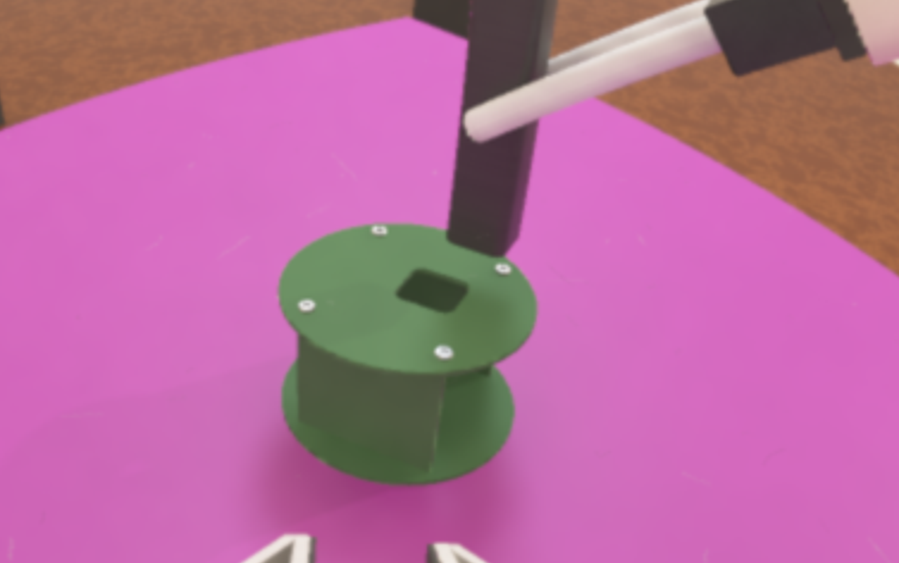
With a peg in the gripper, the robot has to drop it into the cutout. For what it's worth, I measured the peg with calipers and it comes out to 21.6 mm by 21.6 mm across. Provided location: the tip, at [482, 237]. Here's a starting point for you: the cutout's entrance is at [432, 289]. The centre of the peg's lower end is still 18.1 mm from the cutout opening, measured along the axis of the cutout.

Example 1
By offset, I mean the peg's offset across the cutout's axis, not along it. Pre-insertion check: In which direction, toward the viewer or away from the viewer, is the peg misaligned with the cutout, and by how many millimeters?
Away from the viewer, 10.0 mm

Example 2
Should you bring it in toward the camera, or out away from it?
In toward the camera

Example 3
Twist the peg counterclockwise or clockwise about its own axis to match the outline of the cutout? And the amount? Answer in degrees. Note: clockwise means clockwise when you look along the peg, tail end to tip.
Counterclockwise, 1°

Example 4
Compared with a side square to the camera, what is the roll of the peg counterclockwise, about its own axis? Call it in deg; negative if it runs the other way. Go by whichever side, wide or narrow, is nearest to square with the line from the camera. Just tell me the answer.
-17

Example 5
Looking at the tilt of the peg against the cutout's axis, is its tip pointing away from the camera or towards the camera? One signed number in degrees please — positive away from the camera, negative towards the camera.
0

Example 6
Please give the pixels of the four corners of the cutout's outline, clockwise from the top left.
[416, 265], [473, 284], [450, 316], [390, 296]

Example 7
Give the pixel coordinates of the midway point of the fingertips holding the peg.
[493, 109]

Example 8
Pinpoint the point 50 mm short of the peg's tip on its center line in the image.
[501, 105]

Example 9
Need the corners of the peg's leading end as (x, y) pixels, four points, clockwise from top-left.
[466, 216], [520, 234], [500, 260], [443, 241]

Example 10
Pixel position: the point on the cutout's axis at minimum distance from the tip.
[437, 246]

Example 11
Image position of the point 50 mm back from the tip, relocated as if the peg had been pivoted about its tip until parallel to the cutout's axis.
[500, 105]

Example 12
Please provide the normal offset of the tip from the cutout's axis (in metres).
0.0177 m
